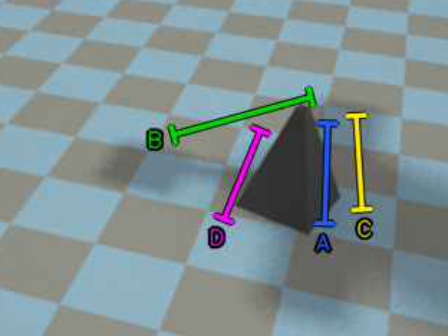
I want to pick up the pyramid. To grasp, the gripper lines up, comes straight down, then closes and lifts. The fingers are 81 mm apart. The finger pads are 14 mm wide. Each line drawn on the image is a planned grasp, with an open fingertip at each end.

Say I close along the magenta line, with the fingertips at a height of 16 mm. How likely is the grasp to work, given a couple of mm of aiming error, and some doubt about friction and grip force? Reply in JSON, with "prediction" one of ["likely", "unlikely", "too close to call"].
{"prediction": "unlikely"}
